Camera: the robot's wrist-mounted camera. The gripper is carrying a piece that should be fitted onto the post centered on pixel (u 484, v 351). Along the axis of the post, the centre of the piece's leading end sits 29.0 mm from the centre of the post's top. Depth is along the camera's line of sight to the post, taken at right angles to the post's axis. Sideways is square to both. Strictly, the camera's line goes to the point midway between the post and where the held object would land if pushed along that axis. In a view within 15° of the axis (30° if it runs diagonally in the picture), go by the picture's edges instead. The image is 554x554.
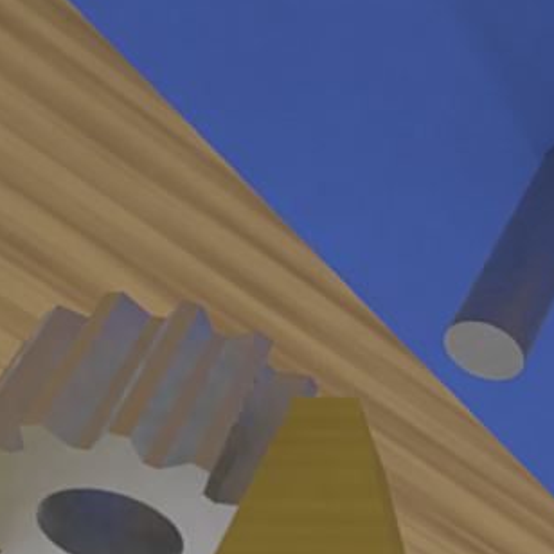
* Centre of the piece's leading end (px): (181, 399)
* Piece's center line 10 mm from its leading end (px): (142, 473)
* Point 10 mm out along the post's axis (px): (454, 407)
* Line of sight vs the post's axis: 50°
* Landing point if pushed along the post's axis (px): (309, 224)
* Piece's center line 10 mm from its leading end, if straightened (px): (127, 473)
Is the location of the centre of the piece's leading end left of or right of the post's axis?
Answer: Left
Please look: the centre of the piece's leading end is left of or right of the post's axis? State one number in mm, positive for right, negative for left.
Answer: -24.4
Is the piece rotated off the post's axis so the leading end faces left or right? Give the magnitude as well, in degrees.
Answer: 6° left
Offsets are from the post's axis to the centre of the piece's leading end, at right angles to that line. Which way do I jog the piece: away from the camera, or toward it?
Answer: away
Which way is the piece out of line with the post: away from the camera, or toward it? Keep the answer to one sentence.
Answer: It is out of line toward the camera.
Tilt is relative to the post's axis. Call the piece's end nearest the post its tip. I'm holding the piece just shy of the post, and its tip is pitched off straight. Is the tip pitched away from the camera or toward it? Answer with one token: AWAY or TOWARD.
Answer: AWAY
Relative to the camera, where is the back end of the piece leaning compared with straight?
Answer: Toward the camera
